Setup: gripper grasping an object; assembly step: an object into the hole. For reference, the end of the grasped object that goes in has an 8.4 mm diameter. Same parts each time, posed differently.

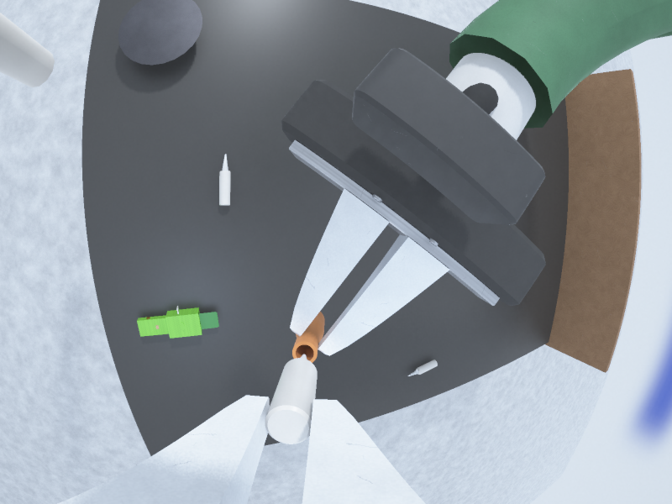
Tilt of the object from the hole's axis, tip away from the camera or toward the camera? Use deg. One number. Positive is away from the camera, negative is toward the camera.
0
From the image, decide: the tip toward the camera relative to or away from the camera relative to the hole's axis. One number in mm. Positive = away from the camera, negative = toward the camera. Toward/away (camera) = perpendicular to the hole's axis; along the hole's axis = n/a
0
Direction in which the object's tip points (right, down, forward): [-0.02, -0.02, 1.00]

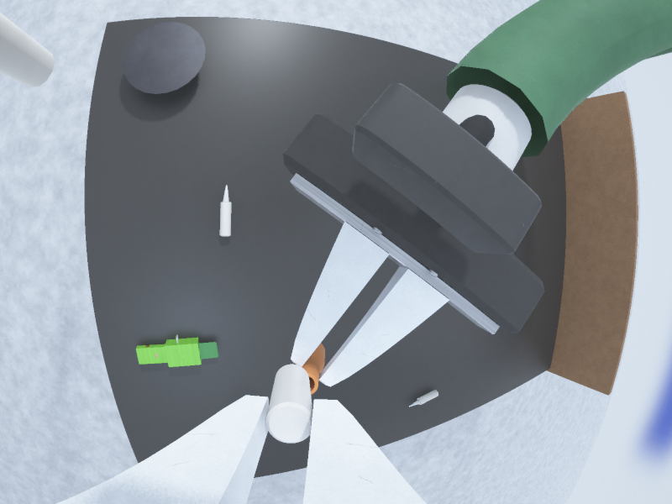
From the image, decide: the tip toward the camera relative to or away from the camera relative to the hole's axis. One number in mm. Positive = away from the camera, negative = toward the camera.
-8
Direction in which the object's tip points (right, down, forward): [-0.11, 0.07, 0.99]
